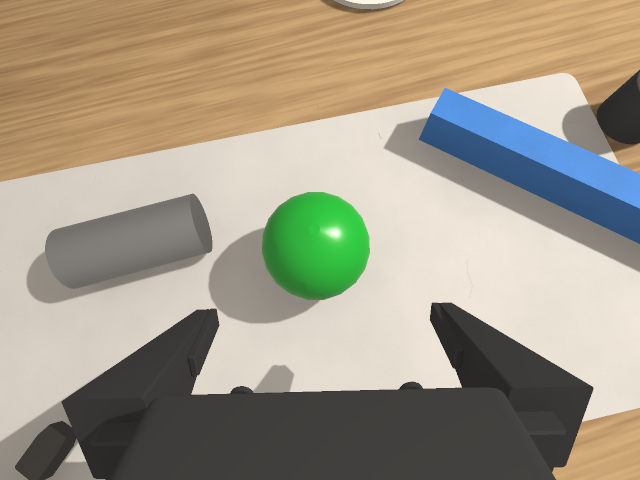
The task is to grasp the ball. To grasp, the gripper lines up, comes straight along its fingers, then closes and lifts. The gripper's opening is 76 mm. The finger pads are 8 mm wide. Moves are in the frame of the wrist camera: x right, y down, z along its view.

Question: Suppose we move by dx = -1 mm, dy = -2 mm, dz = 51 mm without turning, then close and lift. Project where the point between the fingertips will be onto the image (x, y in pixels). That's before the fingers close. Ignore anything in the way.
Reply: (321, 288)

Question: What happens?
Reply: A finger catches its edge, and pushes it aside.

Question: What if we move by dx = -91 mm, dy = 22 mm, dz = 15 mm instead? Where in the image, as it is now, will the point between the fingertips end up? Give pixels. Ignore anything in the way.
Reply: (96, 360)

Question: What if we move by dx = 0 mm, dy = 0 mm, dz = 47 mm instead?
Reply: (323, 294)

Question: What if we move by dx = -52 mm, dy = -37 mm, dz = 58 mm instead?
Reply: (222, 219)

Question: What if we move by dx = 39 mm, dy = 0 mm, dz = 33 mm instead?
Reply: (410, 298)

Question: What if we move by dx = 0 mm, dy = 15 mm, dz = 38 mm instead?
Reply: (323, 328)

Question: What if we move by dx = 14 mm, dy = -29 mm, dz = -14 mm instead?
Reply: (367, 230)

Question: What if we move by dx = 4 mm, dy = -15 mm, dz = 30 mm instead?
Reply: (332, 265)

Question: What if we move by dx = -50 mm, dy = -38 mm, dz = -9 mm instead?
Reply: (173, 204)
